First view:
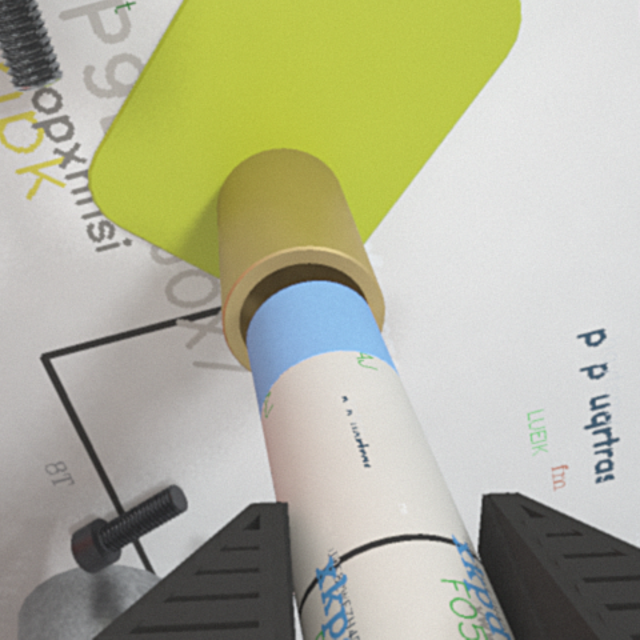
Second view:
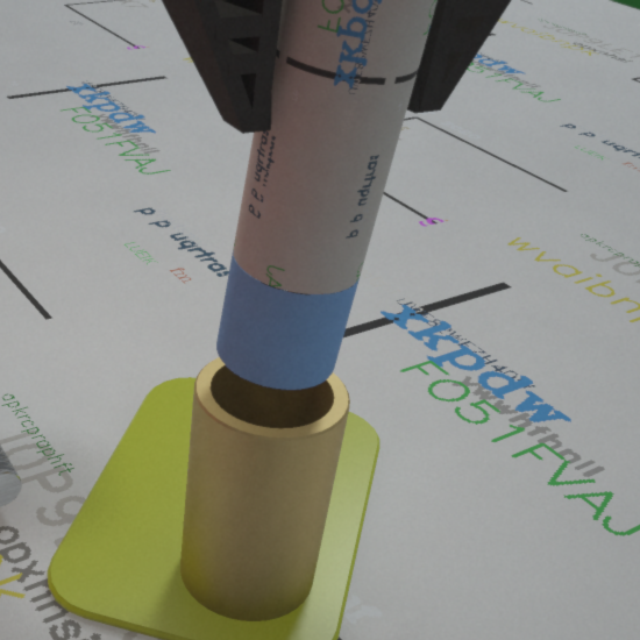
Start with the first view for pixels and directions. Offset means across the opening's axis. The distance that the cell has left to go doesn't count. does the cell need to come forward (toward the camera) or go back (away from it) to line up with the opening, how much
back, 1.2 mm
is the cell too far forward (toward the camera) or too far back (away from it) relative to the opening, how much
too far forward, 1.2 mm
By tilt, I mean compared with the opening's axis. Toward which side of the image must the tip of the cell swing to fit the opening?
Right
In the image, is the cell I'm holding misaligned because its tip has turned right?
No
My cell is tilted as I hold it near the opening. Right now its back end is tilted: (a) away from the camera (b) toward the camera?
a
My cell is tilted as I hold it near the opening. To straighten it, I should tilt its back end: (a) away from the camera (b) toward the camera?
b
